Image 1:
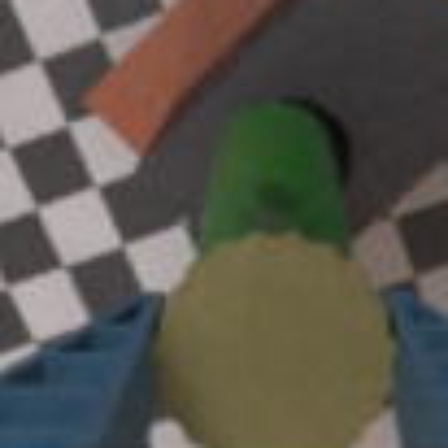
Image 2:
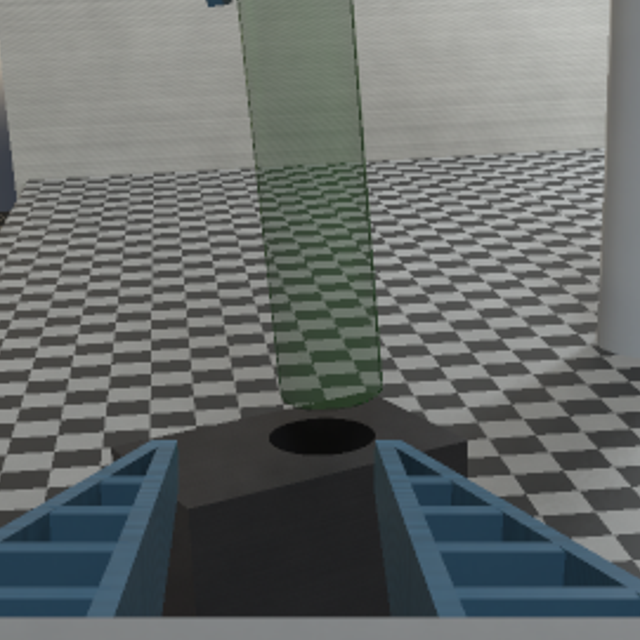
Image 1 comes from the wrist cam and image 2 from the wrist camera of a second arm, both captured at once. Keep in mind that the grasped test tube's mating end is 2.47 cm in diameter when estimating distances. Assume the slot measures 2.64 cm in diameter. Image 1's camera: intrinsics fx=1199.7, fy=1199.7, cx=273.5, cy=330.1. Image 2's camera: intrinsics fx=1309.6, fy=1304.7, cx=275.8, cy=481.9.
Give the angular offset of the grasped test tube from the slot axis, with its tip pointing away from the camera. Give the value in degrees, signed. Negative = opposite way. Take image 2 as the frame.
1
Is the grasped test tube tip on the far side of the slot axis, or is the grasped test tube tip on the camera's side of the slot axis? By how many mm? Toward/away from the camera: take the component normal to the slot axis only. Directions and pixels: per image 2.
Camera's side, 3.7 mm
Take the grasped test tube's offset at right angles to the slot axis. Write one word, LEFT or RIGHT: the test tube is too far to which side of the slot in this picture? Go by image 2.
RIGHT
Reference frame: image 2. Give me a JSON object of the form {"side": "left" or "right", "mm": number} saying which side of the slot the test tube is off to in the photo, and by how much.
{"side": "right", "mm": 2.7}
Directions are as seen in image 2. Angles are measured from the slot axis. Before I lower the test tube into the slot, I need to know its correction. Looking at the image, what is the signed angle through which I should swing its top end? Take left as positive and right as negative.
-4°
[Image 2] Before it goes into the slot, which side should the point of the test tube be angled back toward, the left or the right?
It should be angled back toward the left.
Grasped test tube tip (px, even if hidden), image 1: [274, 159]
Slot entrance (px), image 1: [293, 158]
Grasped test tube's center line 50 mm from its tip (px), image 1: [274, 228]
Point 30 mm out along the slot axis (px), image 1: [287, 198]
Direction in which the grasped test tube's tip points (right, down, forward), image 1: [0.00, -0.37, 0.93]
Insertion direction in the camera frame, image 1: [0.06, -0.40, 0.92]
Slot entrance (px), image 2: [322, 436]
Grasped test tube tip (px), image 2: [331, 394]
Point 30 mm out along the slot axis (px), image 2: [318, 318]
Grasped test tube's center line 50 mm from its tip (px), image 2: [312, 186]
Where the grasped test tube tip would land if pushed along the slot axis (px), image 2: [333, 441]
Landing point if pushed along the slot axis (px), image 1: [277, 145]
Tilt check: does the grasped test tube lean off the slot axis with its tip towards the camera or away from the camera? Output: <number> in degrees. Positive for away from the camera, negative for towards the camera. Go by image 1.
2
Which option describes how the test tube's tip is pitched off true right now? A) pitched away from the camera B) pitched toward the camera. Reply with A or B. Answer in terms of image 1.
A
